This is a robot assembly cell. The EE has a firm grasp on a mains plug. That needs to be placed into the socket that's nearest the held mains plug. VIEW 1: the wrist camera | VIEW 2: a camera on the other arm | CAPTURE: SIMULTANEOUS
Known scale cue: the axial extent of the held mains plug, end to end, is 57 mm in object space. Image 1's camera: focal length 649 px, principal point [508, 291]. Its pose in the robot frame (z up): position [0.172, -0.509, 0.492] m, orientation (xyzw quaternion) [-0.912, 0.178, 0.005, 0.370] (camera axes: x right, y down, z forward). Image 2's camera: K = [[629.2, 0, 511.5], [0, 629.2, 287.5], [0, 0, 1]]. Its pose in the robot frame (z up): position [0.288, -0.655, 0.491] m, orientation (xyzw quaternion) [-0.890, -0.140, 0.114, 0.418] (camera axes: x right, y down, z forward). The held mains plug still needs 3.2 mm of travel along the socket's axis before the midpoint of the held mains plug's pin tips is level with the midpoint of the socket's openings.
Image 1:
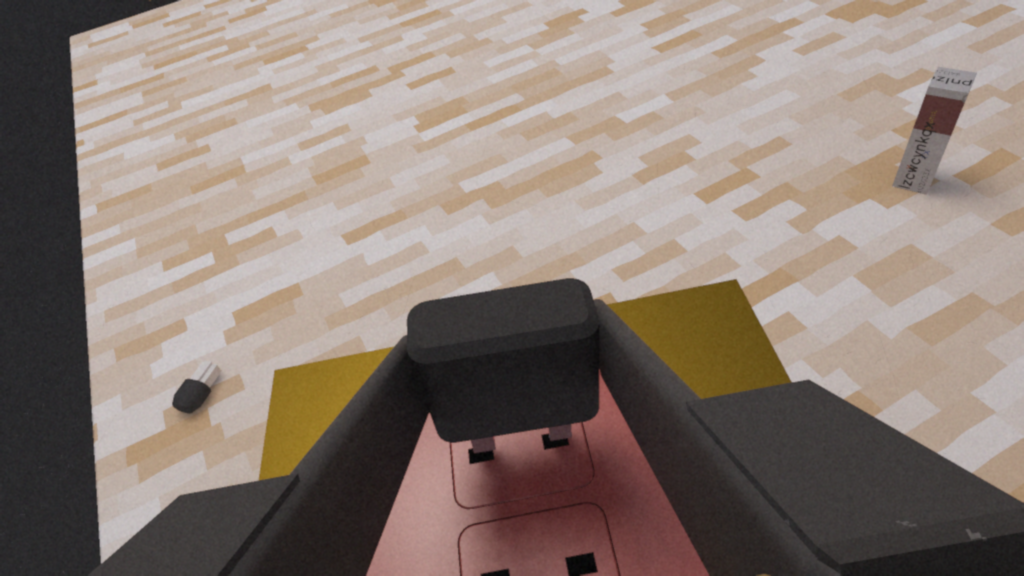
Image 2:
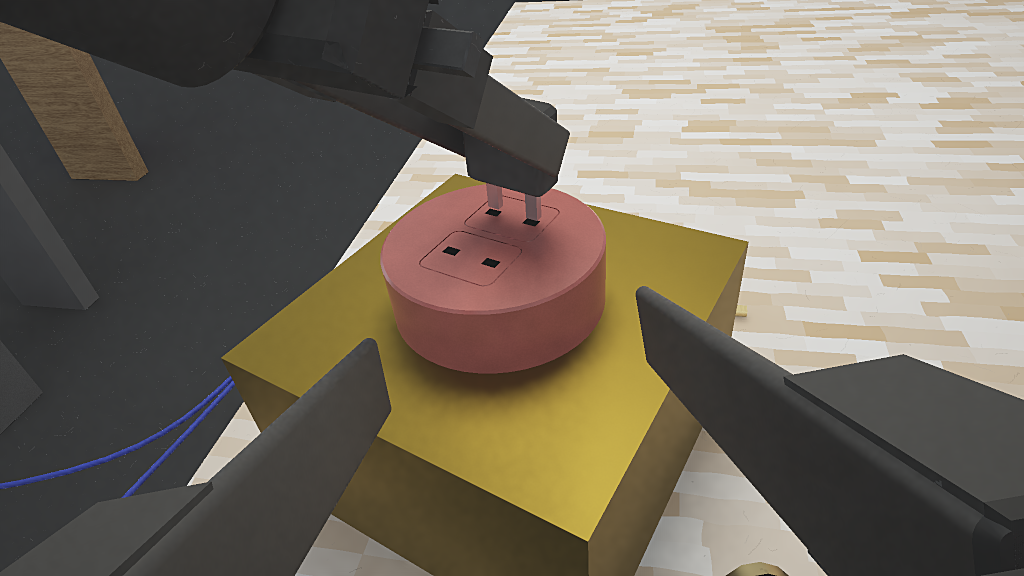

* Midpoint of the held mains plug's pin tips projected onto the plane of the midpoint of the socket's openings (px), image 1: [523, 445]
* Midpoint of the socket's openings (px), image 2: [511, 217]
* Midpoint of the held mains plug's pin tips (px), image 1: [522, 439]
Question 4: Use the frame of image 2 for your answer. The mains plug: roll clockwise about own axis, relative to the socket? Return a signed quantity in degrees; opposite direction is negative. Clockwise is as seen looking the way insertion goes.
+1
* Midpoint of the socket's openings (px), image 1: [518, 447]
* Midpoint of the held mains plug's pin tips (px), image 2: [514, 212]
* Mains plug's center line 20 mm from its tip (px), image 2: [512, 176]
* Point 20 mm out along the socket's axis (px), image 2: [508, 181]
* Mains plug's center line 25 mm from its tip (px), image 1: [513, 391]
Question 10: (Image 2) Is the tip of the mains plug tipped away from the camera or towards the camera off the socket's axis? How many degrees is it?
2° away
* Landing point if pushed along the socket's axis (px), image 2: [515, 217]
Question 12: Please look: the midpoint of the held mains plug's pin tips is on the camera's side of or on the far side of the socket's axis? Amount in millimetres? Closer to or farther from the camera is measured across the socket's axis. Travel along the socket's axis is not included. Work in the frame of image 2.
0.8 mm to the camera's side
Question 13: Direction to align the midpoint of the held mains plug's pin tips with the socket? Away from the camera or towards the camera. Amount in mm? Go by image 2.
0.8 mm away
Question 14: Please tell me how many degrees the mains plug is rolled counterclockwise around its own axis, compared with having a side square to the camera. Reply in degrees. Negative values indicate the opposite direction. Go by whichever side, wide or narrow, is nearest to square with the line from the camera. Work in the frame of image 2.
-34
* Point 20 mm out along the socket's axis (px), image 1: [508, 409]
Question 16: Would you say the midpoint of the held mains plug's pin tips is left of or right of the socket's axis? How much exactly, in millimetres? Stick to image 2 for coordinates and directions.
1.5 mm right
